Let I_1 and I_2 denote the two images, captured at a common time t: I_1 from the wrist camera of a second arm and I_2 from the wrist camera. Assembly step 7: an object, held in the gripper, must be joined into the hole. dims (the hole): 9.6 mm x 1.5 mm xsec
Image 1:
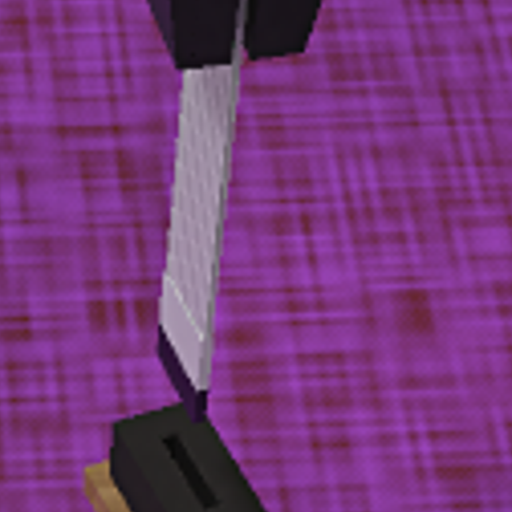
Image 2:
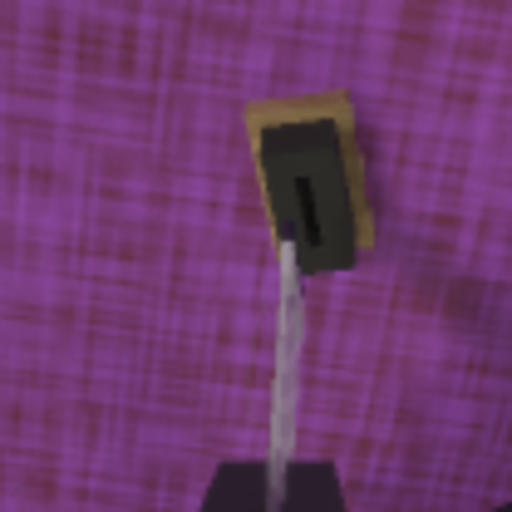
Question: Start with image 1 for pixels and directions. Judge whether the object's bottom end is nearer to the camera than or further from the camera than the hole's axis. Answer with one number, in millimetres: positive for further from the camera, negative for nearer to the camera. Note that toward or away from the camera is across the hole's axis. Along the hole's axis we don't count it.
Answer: +0.3
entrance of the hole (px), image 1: (190,469)
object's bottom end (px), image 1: (180,387)
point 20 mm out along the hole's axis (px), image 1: (206,303)
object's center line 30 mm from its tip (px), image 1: (206,117)
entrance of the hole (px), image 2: (309,214)
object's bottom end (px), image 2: (294,254)
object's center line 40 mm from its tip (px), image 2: (279,502)
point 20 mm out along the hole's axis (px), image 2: (303,315)
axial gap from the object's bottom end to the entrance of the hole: 9.7 mm
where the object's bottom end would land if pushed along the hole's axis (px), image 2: (297,208)
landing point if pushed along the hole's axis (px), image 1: (173,465)

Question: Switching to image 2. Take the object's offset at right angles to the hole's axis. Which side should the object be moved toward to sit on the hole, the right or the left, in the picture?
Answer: right

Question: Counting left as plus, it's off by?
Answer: 1.4 mm
